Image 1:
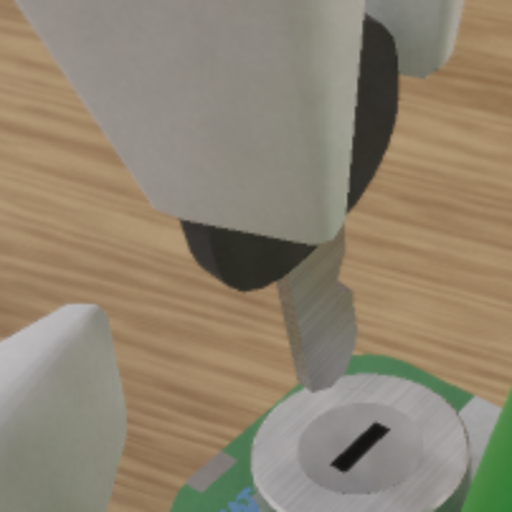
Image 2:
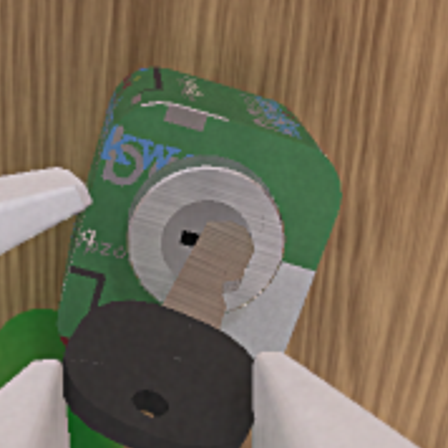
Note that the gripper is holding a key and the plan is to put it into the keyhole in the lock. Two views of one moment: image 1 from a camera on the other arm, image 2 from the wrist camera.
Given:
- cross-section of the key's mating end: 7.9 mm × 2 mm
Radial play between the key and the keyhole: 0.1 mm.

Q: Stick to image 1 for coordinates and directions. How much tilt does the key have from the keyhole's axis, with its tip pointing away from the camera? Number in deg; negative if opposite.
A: 19
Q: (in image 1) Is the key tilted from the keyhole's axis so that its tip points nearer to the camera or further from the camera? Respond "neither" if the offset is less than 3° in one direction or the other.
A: Further
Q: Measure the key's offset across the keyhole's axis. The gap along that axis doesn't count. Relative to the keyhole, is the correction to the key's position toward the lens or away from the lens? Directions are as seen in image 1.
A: Toward the lens
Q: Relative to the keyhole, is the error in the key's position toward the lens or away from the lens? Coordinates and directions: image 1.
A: Away from the lens
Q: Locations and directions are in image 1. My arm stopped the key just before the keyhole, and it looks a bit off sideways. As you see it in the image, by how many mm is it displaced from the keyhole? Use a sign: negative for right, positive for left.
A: +2.2 mm
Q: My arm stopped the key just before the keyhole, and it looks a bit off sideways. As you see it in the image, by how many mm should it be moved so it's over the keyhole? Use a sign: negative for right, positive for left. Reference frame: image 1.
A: -2.2 mm
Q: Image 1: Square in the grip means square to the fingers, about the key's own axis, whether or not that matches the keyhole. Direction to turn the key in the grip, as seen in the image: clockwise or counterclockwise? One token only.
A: counterclockwise
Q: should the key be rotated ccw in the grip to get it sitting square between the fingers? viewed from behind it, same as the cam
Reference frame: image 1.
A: yes
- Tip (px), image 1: (331, 374)
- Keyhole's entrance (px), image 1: (360, 447)
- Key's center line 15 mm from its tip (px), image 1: (319, 304)
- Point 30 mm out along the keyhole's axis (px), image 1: (335, 224)
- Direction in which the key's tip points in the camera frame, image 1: [-0.05, 0.40, 0.92]
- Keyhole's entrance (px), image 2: (206, 243)
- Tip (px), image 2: (235, 229)
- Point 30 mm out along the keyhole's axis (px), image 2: (223, 322)
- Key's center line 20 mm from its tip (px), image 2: (202, 297)
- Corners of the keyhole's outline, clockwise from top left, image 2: (183, 229), (234, 244), (229, 257), (178, 243)
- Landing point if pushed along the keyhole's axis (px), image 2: (231, 216)
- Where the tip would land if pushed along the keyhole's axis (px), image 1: (336, 416)
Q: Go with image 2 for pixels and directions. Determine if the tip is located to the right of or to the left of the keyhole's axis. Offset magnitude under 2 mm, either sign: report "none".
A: Right
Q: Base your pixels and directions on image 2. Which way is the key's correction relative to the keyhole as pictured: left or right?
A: Left
